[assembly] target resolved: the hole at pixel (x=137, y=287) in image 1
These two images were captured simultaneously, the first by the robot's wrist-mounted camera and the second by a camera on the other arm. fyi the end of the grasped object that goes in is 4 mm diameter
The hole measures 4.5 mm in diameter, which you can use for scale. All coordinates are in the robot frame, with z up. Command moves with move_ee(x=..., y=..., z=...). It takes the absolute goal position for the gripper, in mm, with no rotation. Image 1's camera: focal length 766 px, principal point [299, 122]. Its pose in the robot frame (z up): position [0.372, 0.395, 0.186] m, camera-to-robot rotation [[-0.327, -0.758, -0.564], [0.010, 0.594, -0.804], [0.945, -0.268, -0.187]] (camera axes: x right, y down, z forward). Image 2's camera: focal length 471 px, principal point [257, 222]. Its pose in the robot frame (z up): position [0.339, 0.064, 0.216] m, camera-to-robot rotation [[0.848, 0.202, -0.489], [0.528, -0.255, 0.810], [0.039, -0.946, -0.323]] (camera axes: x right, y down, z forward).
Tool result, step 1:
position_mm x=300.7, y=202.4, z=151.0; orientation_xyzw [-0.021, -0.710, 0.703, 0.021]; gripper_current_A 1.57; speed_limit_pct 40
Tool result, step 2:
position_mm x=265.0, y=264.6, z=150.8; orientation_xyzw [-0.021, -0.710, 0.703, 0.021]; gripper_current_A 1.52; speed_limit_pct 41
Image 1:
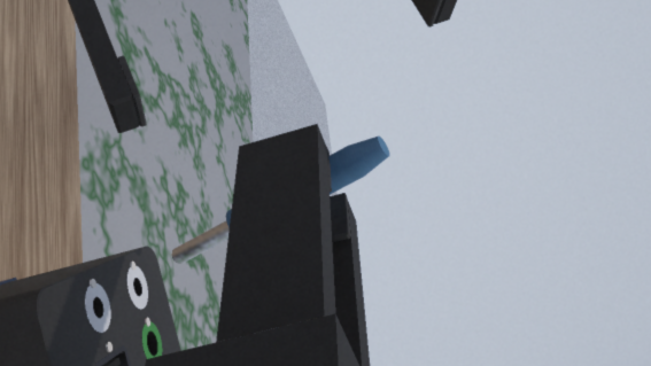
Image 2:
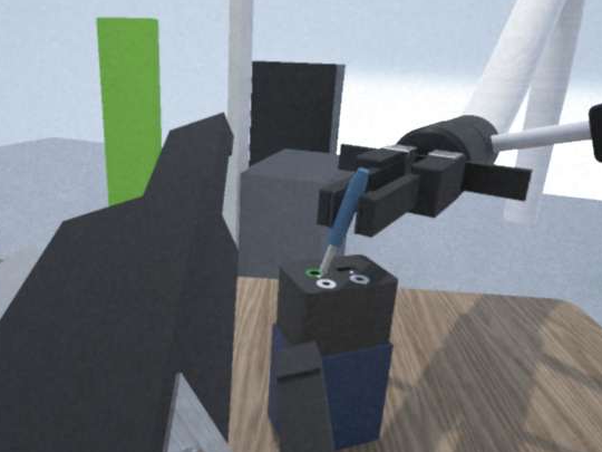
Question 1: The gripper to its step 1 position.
move_ee(x=300.7, y=202.4, z=151.0)
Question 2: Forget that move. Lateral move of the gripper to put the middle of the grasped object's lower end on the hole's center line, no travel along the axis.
move_ee(x=265.0, y=271.2, z=150.8)
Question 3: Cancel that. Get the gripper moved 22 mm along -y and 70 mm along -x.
move_ee(x=195.0, y=242.6, z=150.8)
